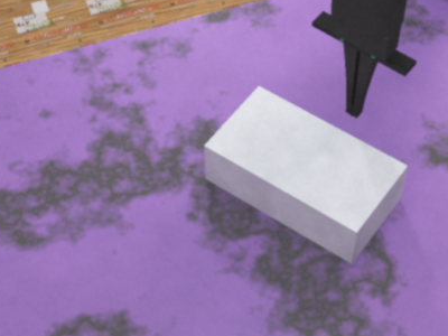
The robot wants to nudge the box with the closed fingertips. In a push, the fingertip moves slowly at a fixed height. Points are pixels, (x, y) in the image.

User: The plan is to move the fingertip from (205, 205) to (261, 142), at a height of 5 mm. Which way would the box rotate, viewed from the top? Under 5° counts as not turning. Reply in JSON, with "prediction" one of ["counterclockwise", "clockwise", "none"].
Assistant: {"prediction": "clockwise"}
